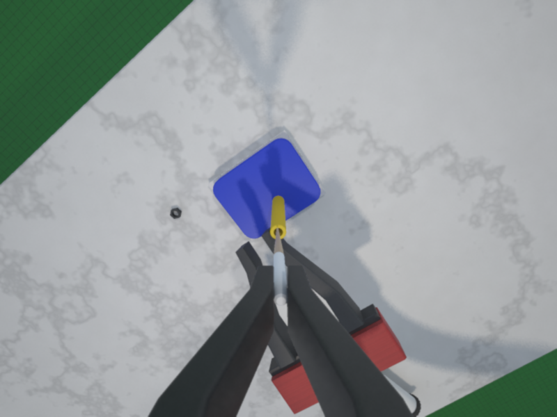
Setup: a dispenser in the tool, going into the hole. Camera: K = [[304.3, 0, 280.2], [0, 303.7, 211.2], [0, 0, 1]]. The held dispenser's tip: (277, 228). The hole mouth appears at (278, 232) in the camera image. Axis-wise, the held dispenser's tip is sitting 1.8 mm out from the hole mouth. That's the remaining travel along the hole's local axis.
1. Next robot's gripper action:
Move the dispenser 0.6 mm right and 3.6 mm farther from the camera. Then slide it straight in.
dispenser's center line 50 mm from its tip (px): (279, 262)
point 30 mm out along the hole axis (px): (278, 250)
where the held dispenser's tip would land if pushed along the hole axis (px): (277, 227)
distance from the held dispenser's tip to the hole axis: 3.6 mm
